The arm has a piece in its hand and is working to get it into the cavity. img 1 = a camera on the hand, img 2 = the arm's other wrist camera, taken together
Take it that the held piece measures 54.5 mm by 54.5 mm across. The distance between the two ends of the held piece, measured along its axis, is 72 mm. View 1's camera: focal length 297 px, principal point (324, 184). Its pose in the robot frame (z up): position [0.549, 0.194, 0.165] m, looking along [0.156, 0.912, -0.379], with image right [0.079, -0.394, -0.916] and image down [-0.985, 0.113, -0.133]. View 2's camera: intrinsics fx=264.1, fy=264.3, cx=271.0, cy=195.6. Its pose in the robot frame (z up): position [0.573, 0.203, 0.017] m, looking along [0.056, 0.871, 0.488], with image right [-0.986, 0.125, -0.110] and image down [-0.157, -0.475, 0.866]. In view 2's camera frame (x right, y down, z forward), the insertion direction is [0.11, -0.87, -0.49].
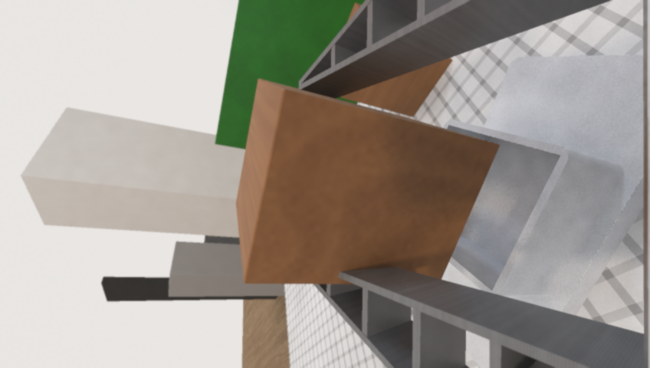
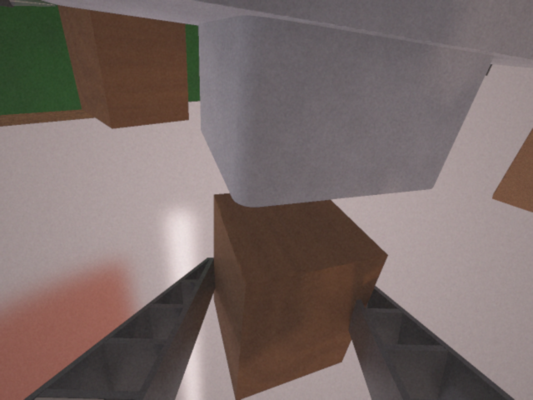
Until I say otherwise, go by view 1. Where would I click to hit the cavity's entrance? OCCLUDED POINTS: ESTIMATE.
(467, 197)

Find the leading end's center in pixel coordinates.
(421, 190)

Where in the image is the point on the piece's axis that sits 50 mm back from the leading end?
(313, 173)

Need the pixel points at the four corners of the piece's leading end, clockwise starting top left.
(407, 117), (501, 144), (439, 284), (374, 218)

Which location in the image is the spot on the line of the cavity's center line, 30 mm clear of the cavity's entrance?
(416, 189)

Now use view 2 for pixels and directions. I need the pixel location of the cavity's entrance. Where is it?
(302, 152)

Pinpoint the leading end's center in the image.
(291, 220)

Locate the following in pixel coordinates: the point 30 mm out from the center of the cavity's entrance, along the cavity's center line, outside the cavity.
(290, 220)

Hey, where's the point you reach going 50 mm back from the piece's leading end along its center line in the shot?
(277, 301)

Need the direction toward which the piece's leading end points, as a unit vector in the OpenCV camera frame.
[0.11, -0.86, -0.49]

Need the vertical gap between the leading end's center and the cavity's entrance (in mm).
29 mm

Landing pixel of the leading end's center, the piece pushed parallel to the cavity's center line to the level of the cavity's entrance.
(303, 154)

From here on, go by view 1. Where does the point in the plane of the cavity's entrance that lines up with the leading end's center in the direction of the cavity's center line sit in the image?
(470, 198)

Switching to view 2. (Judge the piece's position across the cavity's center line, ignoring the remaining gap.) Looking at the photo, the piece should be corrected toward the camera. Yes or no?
No

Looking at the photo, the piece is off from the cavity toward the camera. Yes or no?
Yes

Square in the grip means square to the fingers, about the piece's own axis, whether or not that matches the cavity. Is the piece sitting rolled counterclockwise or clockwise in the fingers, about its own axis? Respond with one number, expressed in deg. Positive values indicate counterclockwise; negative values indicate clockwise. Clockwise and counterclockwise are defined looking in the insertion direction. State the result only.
-22

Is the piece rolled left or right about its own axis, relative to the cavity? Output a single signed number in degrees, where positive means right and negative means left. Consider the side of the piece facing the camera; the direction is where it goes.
0

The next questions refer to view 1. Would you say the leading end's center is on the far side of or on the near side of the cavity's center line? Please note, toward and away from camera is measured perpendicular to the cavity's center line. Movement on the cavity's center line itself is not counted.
Near side

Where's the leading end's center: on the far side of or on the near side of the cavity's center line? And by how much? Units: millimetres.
Near side, 2 mm
